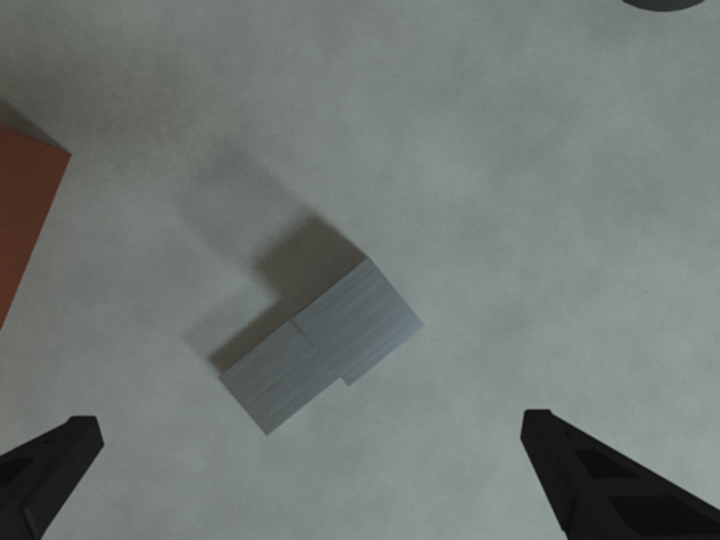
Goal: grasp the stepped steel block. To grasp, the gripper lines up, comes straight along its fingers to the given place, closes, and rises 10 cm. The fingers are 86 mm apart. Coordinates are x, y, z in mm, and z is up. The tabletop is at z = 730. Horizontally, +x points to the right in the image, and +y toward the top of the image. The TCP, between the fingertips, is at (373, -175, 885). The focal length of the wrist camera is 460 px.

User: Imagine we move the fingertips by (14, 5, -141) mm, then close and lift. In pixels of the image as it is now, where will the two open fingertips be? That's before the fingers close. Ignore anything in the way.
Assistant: (283, 312) and (450, 309)

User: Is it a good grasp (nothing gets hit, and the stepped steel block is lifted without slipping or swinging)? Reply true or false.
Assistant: true

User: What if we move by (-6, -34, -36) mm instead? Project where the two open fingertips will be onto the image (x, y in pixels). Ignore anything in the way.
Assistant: (153, 496) and (452, 491)

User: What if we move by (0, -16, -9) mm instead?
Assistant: (125, 483) and (506, 477)
